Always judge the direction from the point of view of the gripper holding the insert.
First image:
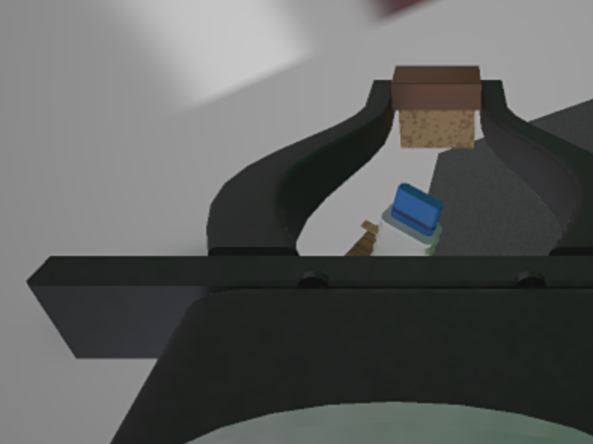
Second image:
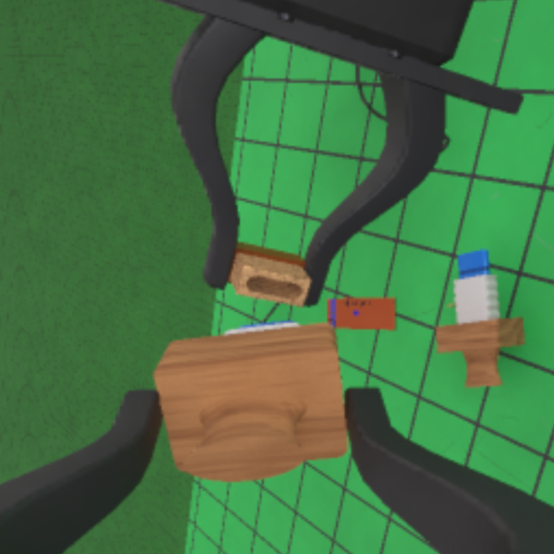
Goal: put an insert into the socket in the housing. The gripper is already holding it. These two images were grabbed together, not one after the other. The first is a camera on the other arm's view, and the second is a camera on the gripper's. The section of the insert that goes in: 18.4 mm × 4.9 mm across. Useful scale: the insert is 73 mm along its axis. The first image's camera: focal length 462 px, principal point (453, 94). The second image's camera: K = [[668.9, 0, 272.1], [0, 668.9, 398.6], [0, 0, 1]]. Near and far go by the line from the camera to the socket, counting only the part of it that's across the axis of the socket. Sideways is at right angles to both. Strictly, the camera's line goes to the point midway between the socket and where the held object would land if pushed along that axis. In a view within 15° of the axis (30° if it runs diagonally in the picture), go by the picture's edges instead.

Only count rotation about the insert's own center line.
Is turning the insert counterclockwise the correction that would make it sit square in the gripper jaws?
No
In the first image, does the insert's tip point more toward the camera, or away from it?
Toward
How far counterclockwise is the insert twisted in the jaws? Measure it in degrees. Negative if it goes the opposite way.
8
